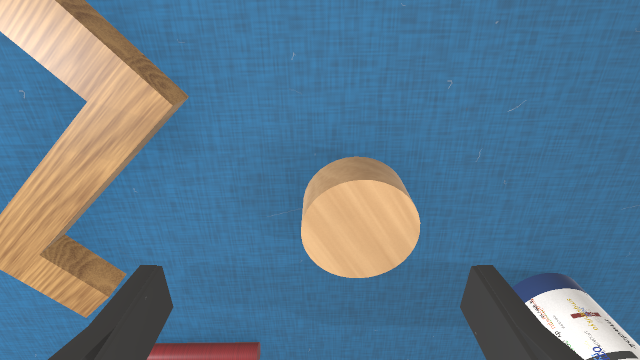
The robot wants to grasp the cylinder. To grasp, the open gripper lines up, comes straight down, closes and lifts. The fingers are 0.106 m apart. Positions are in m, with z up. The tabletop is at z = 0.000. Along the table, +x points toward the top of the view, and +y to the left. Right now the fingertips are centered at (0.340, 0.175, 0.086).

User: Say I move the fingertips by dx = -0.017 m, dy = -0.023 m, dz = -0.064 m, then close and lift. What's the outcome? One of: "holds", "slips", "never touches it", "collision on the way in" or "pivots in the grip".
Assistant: holds

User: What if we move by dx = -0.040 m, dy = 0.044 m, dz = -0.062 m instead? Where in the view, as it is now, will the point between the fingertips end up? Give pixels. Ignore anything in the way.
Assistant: (242, 259)

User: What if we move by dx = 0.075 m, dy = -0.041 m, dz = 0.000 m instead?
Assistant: (476, 64)

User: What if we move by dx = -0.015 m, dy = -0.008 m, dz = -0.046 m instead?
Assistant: (333, 241)
